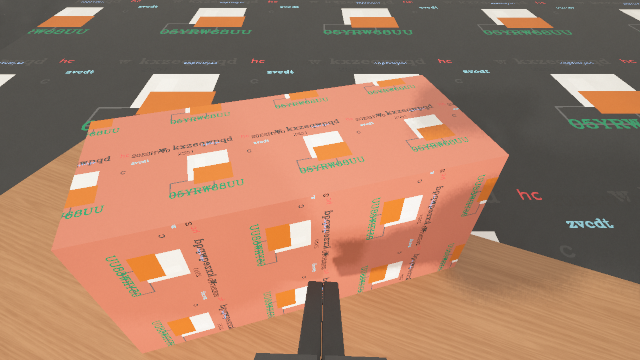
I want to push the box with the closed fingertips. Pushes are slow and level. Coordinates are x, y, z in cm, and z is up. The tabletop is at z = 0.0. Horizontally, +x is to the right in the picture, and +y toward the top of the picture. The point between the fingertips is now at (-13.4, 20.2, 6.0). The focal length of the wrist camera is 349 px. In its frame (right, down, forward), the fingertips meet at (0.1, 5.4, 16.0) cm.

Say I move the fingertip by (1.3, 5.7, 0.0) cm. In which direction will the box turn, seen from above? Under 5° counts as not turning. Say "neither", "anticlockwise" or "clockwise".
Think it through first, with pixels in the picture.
The push goes from (322, 298) to (343, 206).
In the picture, it goes mostly up.
The center of mass is at (293, 202). Projected to the push's height, it's at (293, 191).
The push's line passes right of the center of mass.
Pushing up, right of the center of mass, turns it counterclockwise.
Answer: anticlockwise
